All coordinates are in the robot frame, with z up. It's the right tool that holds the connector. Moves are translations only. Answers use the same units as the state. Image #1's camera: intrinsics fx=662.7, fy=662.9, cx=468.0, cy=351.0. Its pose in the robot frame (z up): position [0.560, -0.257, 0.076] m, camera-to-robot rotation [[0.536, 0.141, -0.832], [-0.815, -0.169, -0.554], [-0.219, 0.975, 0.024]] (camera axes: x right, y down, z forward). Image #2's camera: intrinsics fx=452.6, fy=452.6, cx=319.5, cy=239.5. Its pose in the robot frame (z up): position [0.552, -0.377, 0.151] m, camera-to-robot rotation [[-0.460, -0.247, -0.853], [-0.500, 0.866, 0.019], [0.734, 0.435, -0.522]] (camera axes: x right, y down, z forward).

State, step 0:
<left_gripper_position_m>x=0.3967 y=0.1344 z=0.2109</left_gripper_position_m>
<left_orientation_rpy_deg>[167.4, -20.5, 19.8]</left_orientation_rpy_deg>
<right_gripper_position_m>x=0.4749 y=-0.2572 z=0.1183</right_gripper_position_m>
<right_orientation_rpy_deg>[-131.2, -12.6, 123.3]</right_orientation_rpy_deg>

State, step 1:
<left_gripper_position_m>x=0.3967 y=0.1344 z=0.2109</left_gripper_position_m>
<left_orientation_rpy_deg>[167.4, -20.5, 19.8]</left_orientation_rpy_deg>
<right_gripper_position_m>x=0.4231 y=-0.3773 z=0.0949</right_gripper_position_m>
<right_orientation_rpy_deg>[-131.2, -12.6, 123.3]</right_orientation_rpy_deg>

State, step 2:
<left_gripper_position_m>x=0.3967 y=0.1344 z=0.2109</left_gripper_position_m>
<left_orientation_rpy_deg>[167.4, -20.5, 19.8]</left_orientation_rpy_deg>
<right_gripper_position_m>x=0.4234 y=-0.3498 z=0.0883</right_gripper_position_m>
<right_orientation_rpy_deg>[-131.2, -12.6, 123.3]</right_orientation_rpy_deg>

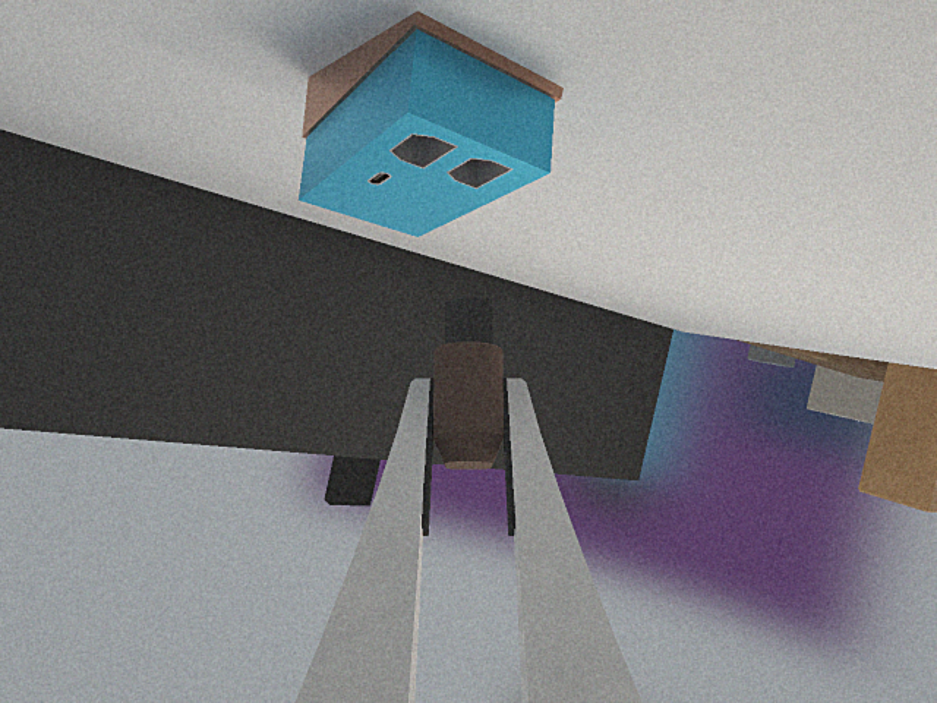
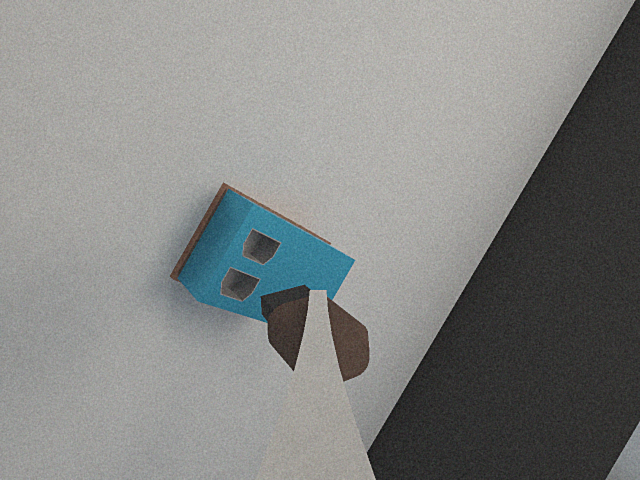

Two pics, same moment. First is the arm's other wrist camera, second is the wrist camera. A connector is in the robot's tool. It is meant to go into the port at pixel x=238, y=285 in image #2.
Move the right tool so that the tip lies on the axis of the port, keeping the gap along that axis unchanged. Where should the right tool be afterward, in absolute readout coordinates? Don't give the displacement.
x=0.4096 y=-0.3394 z=0.0919
